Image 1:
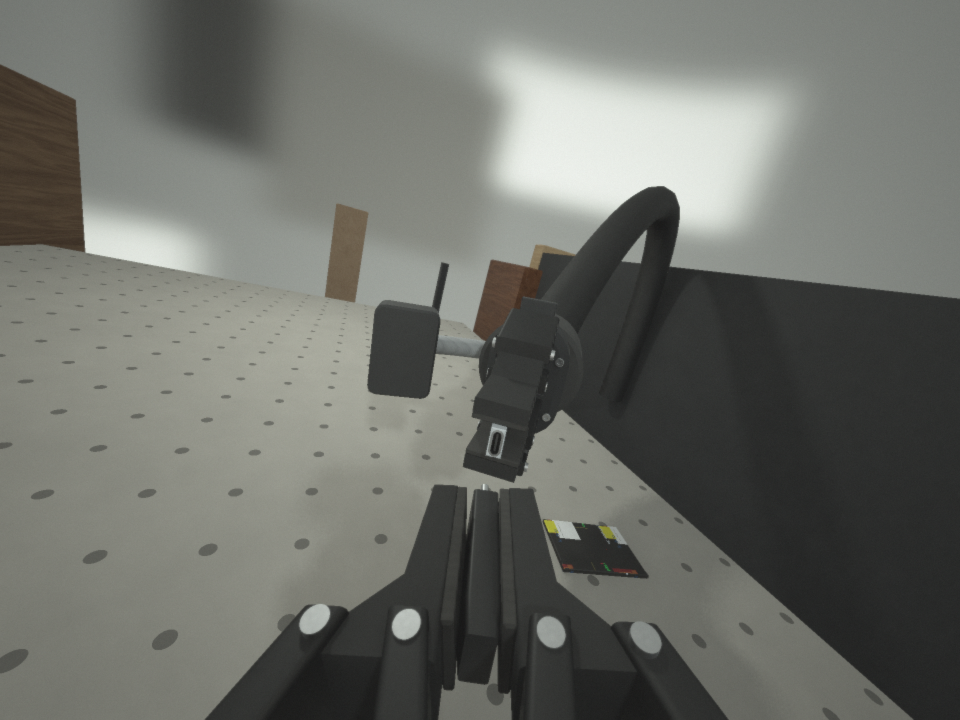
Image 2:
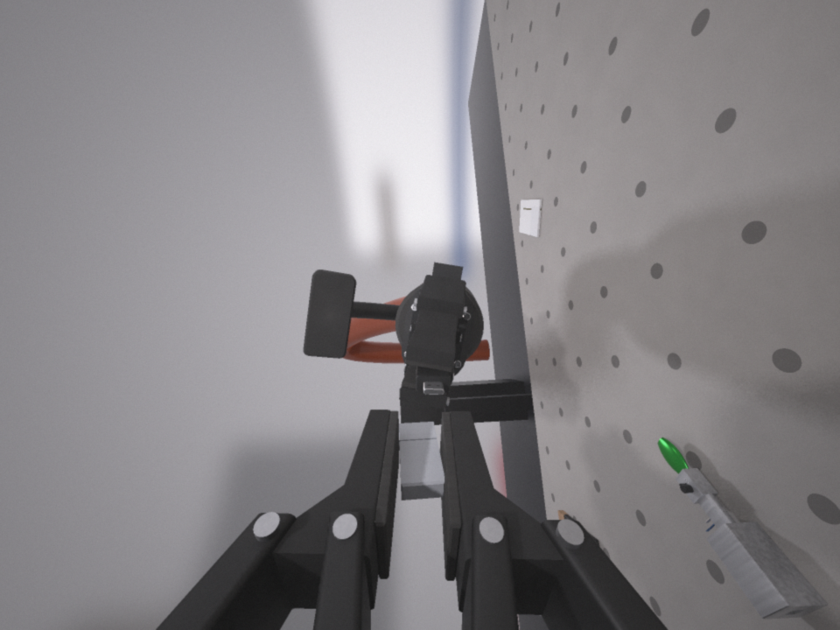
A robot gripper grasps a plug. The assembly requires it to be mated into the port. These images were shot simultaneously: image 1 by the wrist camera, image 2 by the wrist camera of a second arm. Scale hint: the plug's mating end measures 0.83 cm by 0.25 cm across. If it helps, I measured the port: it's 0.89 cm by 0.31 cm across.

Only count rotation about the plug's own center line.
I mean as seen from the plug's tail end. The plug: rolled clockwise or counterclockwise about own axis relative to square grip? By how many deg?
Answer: 7 degrees clockwise
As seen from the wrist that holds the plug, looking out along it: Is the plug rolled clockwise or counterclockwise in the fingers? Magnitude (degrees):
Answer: 7 degrees clockwise
